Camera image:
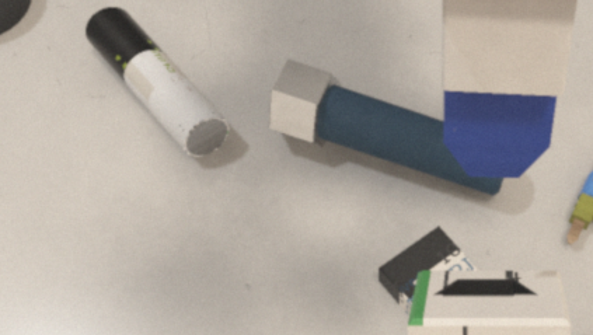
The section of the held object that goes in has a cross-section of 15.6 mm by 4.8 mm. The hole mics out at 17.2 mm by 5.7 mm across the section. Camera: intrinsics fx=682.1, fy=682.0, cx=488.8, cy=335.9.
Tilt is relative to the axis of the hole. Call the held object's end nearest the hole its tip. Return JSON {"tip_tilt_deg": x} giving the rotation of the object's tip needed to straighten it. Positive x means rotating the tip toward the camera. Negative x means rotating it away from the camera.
{"tip_tilt_deg": 14}
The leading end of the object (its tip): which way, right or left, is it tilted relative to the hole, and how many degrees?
Left, 3°
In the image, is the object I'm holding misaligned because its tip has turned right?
No
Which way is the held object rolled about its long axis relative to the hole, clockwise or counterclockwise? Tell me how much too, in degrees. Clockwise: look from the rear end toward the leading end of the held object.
1 degree counterclockwise
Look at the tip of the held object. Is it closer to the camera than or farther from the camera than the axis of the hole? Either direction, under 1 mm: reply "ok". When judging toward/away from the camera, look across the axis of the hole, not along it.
Closer
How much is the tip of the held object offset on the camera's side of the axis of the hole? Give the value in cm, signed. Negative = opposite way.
0.39
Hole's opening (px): [485, 286]
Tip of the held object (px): [493, 172]
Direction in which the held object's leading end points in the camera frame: [-0.06, 0.70, 0.71]
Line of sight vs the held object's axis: 58 degrees
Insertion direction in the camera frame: [0.00, 0.85, 0.52]
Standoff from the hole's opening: 2.17 cm
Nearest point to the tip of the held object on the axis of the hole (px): [485, 165]
